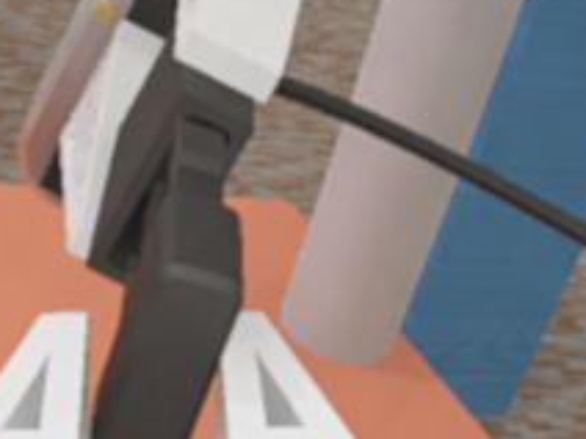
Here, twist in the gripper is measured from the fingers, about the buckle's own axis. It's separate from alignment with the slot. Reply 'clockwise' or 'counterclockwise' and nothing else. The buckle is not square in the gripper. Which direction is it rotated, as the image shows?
clockwise
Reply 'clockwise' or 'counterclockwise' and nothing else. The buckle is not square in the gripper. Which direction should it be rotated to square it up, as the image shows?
counterclockwise
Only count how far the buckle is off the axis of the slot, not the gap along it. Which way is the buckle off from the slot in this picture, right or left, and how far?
Right, 0.9 mm
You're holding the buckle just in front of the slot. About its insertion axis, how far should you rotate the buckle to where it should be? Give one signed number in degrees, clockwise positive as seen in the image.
+10°
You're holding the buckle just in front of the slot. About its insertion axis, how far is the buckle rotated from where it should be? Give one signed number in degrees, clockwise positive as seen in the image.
-10°
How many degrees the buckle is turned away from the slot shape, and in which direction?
10° counterclockwise
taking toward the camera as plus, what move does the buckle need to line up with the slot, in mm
-4.5 mm
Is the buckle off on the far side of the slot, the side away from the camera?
No
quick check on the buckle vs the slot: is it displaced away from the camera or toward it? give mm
toward the camera, 4.5 mm
